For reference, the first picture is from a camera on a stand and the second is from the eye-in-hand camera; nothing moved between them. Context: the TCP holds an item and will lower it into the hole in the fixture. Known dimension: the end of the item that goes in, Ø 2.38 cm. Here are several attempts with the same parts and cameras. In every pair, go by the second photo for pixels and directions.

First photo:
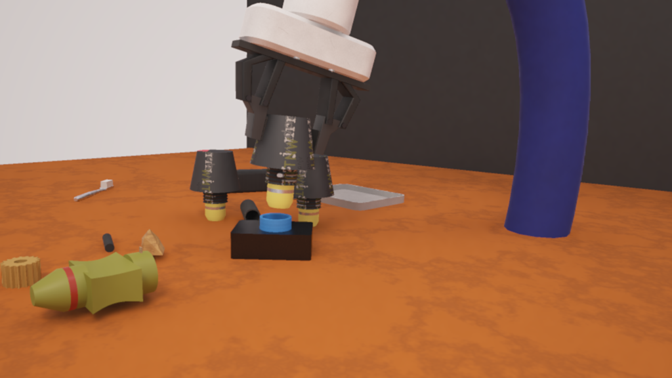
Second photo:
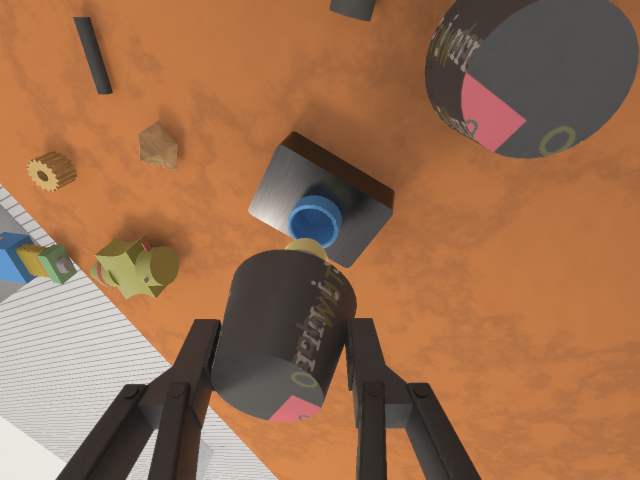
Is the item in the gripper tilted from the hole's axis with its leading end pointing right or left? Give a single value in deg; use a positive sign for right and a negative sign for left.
-4
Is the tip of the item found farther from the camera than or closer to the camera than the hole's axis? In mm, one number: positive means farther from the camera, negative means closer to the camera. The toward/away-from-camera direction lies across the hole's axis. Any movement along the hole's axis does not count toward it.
8.1
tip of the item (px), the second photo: (307, 252)
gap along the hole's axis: 10.8 mm

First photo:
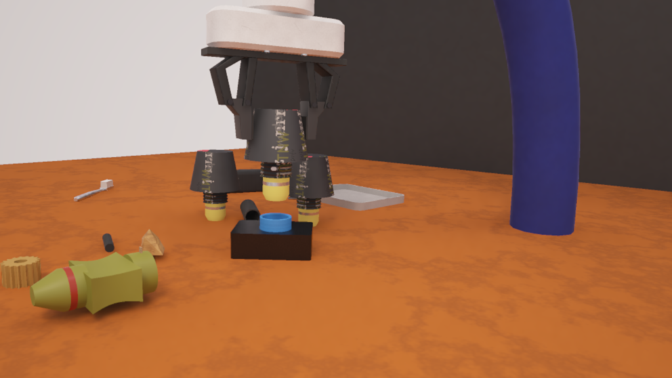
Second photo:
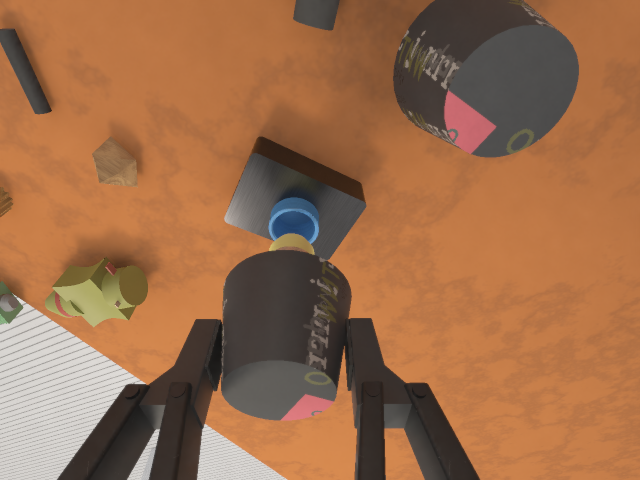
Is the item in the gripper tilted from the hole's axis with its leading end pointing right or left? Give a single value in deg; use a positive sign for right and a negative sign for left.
0
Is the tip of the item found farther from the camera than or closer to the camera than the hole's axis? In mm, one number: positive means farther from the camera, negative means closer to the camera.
0.0
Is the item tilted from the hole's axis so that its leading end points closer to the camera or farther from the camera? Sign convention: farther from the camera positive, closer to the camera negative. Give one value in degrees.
0
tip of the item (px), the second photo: (292, 247)
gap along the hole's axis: 16.0 mm

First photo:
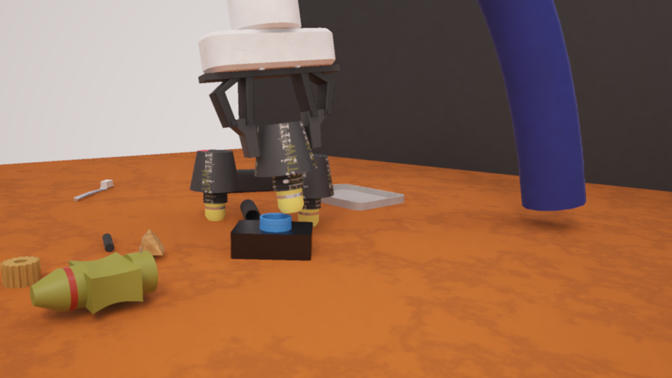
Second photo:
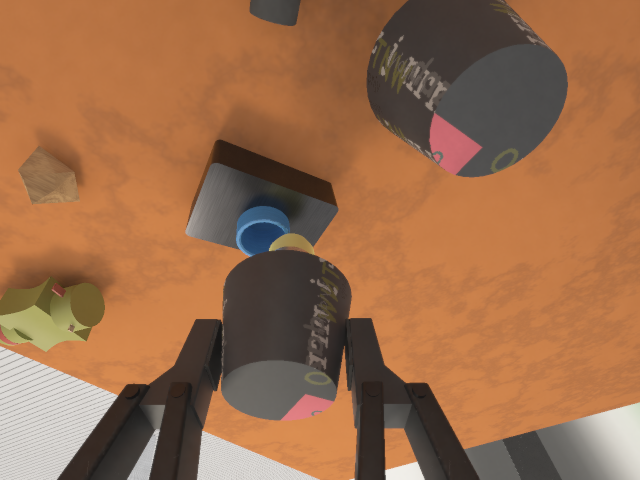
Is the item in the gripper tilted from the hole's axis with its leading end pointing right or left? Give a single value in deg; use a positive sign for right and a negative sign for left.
7
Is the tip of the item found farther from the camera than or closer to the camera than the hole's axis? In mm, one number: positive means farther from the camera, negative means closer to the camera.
2.3
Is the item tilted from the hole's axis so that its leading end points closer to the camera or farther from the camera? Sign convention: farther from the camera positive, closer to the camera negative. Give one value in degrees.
5
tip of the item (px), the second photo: (292, 247)
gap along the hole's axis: 4.3 mm

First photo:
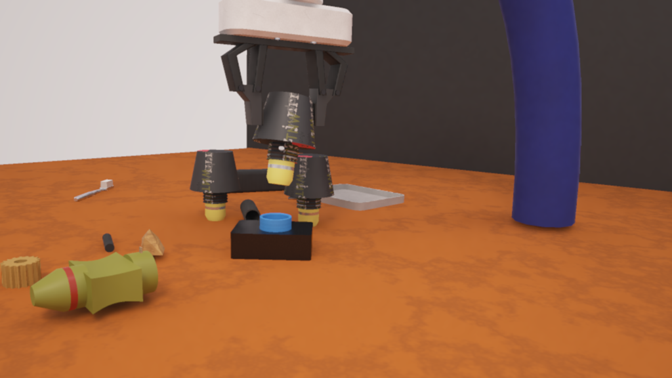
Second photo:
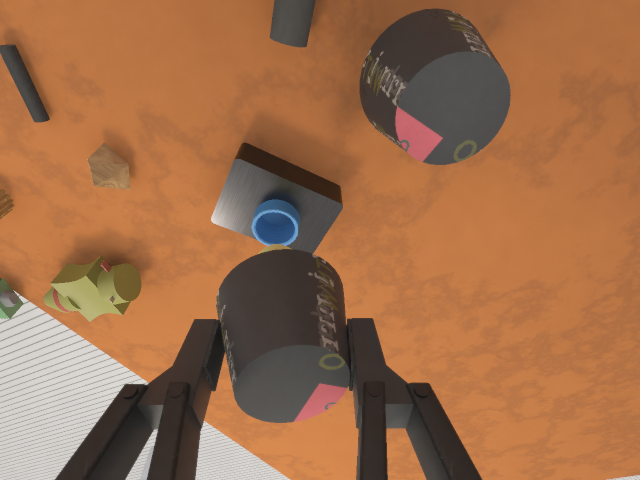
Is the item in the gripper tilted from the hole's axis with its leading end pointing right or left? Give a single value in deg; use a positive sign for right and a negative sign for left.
-9
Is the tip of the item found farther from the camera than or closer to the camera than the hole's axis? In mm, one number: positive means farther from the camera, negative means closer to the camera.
-2.3
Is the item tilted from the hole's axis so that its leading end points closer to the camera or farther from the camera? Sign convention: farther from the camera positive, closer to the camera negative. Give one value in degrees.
9
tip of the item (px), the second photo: (275, 258)
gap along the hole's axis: 29.3 mm

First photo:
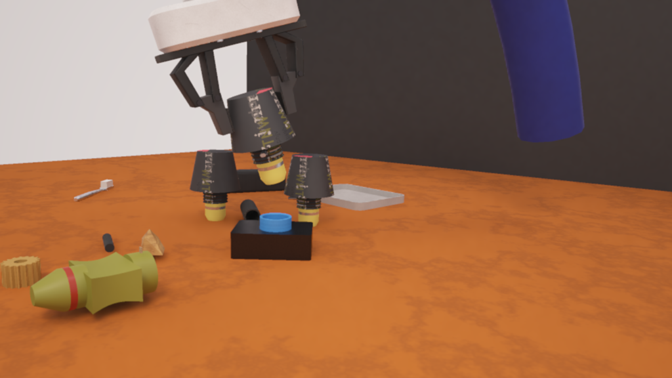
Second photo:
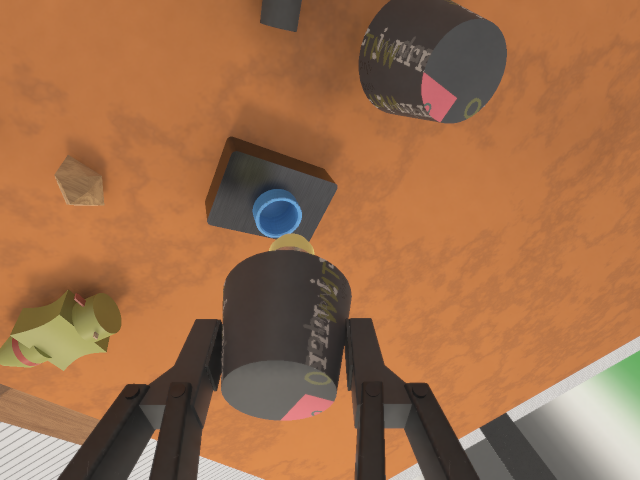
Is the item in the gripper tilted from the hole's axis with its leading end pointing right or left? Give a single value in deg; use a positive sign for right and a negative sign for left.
17
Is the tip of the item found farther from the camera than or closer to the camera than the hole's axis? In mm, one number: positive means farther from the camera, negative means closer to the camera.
-2.3
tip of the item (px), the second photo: (292, 247)
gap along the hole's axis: 32.7 mm

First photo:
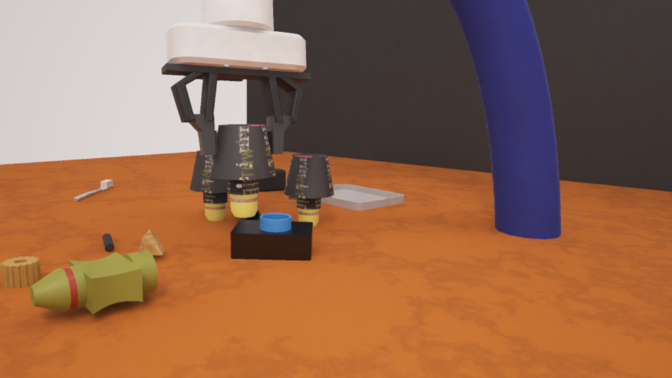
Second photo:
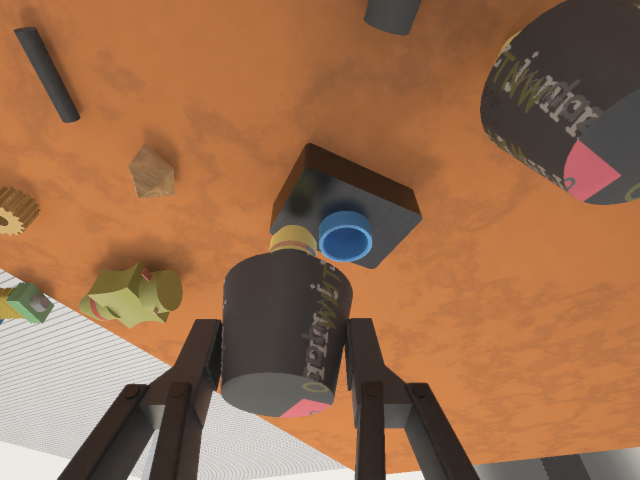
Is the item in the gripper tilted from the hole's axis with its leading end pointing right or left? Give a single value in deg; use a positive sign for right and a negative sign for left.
2
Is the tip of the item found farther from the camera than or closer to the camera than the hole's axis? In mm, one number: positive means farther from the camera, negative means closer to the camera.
-7.5
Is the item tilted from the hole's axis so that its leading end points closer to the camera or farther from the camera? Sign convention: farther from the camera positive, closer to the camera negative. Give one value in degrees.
0
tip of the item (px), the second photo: (294, 237)
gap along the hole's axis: 1.6 mm
